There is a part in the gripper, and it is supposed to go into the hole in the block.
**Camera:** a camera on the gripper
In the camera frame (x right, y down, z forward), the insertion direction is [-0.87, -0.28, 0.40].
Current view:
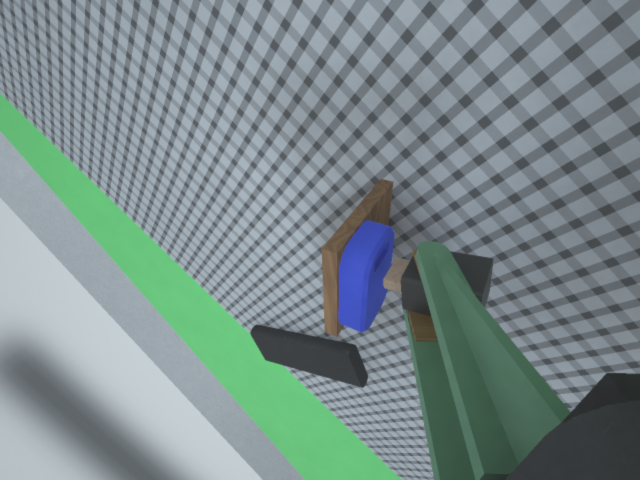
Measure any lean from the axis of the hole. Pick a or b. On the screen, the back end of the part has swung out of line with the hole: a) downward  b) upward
b
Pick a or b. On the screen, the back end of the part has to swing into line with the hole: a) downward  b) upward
a
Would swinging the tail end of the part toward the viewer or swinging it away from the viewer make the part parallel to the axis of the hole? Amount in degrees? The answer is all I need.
away, 7°
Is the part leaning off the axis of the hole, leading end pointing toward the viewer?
no
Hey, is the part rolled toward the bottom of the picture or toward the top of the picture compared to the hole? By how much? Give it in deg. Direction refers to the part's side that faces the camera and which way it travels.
0°
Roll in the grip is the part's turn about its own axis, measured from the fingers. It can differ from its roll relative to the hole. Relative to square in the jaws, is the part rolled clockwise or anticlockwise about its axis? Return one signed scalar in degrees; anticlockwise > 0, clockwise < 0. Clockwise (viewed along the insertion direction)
4
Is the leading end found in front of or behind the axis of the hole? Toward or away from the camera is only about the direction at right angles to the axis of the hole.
in front
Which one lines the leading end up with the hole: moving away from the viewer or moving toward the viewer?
away
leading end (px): [390, 272]
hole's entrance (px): [381, 256]
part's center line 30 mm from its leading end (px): [461, 287]
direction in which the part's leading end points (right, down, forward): [-0.85, -0.15, 0.50]
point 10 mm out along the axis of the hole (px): [402, 263]
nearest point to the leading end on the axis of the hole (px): [396, 261]
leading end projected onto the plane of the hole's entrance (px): [375, 267]
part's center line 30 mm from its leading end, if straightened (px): [460, 296]
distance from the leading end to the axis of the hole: 7.8 mm
